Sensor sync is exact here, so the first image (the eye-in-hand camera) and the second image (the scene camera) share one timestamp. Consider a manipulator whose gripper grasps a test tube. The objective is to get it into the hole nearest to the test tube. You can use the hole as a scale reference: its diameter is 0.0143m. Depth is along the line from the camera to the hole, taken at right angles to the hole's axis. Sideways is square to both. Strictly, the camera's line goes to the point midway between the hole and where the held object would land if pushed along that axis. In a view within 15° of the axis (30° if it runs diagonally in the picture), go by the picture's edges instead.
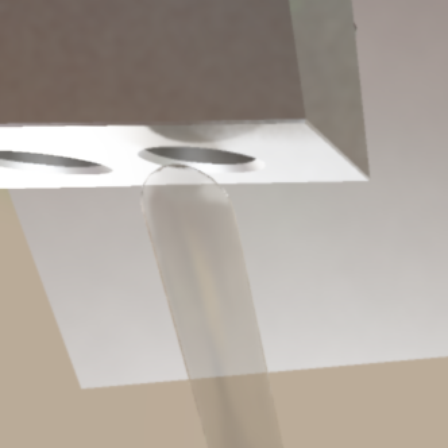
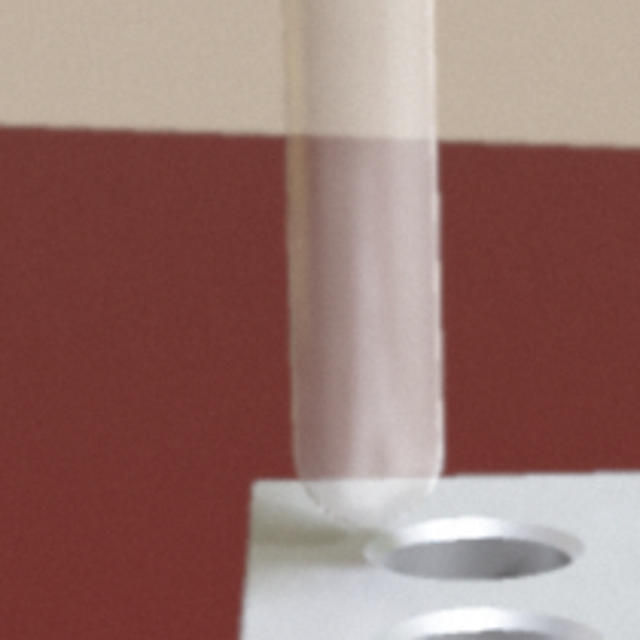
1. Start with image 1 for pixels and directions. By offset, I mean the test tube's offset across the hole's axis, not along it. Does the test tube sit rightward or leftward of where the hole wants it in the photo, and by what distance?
Leftward, 3.2 mm
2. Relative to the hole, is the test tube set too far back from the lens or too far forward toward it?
Too far forward toward the lens, 7.0 mm.
